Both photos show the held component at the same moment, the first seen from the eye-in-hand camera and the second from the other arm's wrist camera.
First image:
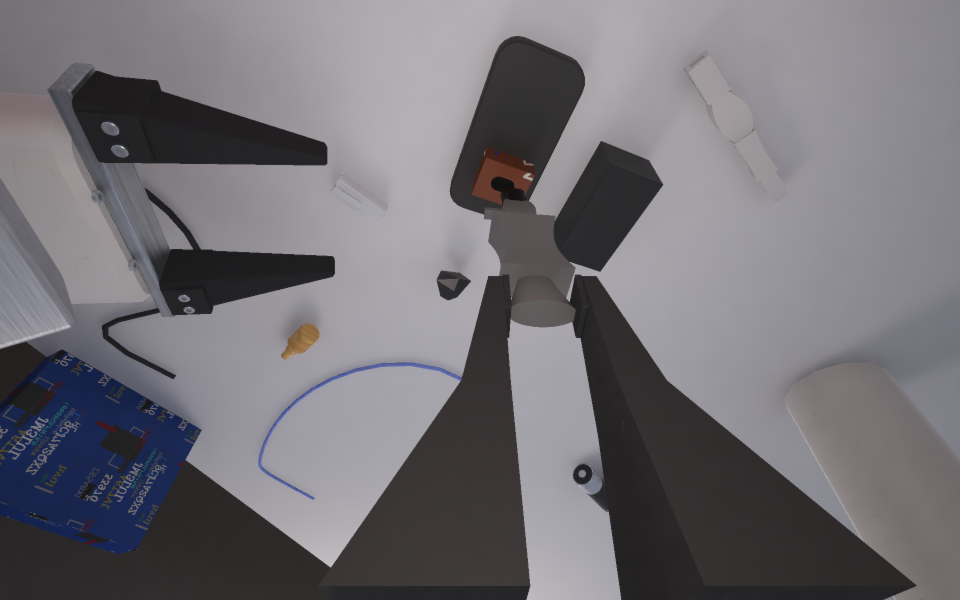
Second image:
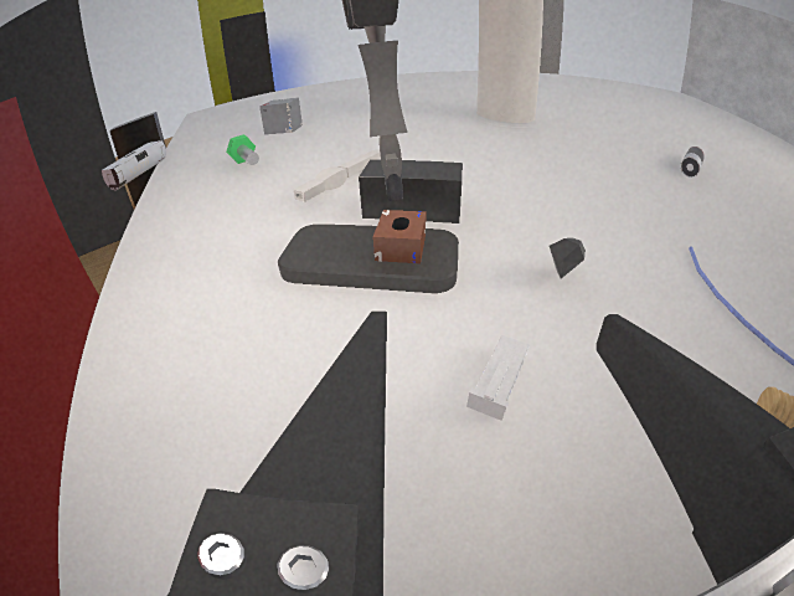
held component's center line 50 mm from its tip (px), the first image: (528, 259)
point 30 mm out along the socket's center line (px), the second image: (398, 157)
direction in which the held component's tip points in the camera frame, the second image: [0.10, 0.79, 0.60]

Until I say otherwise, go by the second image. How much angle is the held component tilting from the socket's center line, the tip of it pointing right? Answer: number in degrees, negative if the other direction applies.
4

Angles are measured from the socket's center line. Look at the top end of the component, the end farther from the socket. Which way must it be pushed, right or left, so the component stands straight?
Right
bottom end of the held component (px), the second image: (395, 196)

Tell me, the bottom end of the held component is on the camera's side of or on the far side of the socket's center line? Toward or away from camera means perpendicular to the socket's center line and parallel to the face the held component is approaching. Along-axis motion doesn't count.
far side

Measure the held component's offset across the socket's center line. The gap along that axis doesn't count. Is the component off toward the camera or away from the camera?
away from the camera

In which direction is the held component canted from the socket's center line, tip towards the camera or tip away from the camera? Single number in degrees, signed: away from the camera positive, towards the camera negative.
-4
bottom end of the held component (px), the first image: (512, 194)
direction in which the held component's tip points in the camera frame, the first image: [-0.06, -0.63, 0.77]
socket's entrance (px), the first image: (502, 185)
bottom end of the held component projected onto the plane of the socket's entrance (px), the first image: (511, 182)

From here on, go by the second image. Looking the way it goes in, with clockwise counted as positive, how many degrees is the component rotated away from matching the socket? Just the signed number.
-13
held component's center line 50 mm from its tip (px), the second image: (381, 77)
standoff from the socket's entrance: 11 mm
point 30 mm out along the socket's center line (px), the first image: (503, 220)
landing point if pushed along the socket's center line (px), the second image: (396, 219)

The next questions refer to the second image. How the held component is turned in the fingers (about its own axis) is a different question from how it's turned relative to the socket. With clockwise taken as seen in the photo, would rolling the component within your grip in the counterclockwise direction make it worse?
No

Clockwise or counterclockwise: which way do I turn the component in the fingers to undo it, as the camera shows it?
counterclockwise
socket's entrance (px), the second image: (400, 223)
